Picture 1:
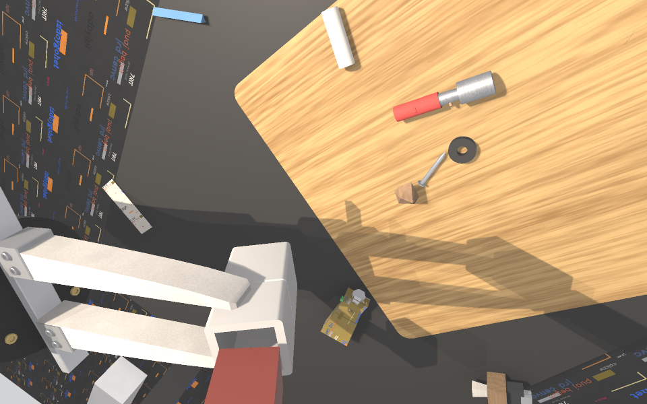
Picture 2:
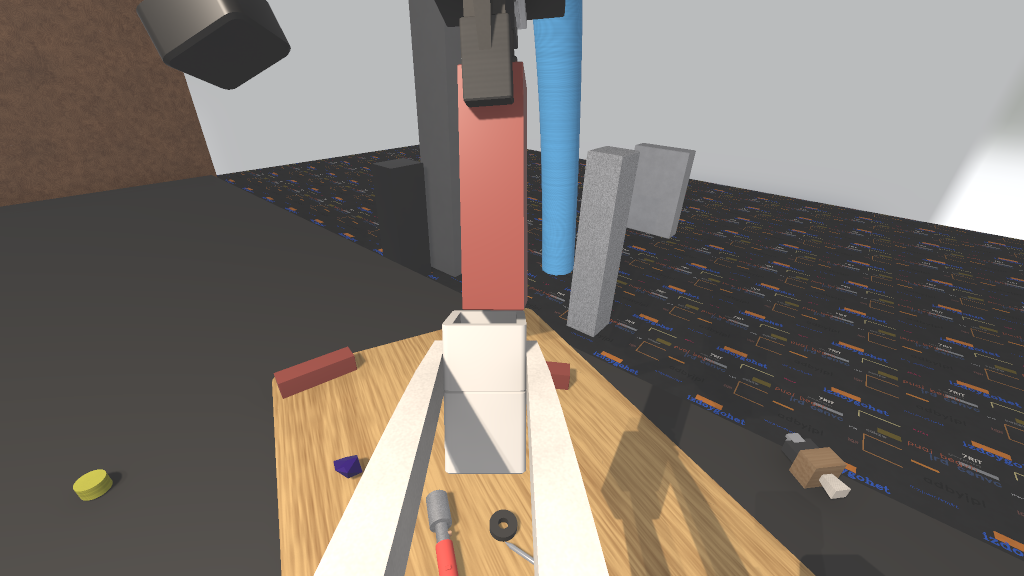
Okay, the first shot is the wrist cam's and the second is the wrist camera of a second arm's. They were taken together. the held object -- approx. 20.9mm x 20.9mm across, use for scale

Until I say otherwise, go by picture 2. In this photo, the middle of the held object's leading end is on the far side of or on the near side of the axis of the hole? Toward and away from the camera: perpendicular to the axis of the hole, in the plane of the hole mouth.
Far side
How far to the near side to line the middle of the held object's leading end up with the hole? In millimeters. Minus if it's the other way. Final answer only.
+0.6
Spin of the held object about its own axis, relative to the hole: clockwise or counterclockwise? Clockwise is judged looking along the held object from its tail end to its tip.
Clockwise
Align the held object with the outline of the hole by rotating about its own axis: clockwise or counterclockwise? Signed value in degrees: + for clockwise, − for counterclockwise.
-5
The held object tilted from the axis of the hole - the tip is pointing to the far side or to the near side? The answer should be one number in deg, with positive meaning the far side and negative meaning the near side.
-1
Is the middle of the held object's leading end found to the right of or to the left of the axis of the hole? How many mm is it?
Right, 3.8 mm
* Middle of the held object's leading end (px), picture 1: (252,368)
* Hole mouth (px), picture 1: (249,351)
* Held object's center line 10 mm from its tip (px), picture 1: (248,392)
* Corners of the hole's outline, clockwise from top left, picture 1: (214,333), (274,327), (283,369), (227,375)
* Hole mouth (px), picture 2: (486,317)
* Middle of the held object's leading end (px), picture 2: (497,305)
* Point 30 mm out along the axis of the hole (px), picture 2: (485,233)
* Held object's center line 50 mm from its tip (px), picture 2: (495,164)
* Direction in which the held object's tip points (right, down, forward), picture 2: [0.01, 0.99, 0.11]
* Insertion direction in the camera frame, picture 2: [0.00, 0.99, 0.12]
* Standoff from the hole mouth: 4.1 mm
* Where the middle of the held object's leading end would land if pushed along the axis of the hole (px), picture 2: (497,316)
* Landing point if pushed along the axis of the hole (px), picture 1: (254,358)
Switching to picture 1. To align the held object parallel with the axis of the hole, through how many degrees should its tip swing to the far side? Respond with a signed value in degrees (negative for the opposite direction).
-1
